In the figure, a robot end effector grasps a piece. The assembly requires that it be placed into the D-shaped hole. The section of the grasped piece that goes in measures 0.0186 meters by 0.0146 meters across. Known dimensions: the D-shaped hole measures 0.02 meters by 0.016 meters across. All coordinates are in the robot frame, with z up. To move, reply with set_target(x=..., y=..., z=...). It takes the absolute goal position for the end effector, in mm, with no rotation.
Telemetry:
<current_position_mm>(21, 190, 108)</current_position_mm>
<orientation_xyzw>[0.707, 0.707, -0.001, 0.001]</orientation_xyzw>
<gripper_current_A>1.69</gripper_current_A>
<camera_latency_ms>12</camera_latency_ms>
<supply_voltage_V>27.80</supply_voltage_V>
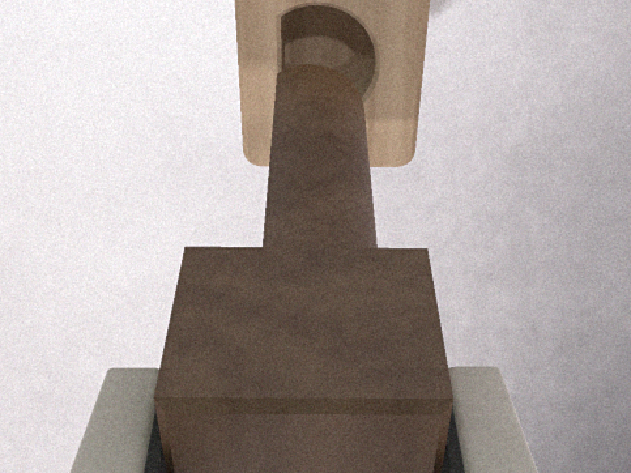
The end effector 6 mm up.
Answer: set_target(x=21, y=190, z=114)
